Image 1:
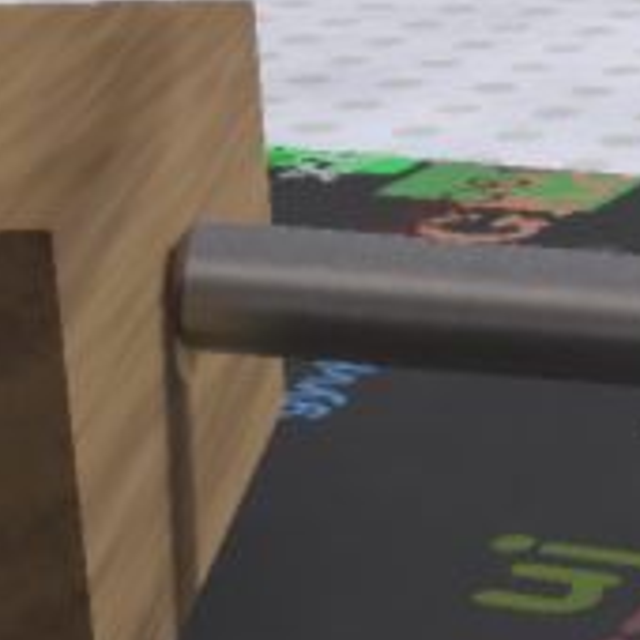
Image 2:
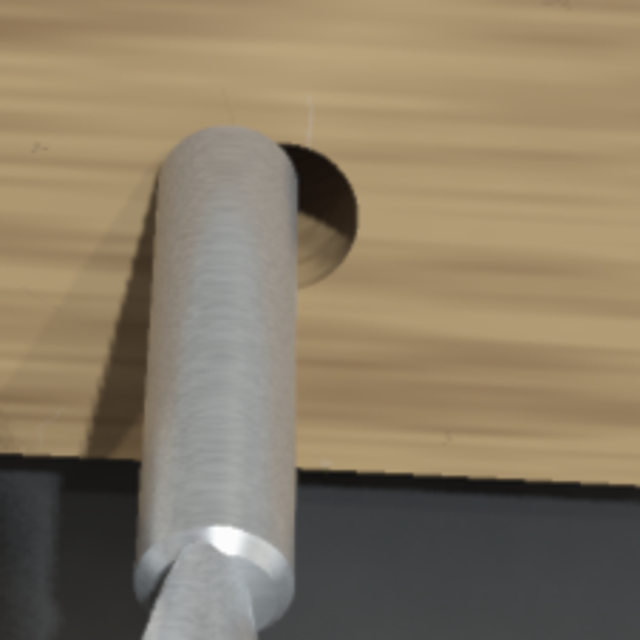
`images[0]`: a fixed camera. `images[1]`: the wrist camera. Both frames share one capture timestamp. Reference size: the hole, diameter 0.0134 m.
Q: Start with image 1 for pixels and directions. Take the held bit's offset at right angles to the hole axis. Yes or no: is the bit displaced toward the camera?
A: Yes

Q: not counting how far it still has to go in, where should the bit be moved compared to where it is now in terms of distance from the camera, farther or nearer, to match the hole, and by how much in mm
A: farther, 5.4 mm

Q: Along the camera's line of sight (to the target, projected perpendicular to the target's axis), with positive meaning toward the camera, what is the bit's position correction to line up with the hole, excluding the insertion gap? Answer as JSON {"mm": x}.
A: {"mm": -5.4}

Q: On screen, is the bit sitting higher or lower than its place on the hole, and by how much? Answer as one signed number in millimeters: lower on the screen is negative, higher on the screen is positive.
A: +2.2 mm

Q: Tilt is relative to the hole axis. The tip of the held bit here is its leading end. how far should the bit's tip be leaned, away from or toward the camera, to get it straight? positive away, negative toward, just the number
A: +2°

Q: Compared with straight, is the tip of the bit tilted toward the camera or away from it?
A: The tip is tilted 2° toward the camera.

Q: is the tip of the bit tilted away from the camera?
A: no

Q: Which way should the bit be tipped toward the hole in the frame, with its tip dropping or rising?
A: dropping
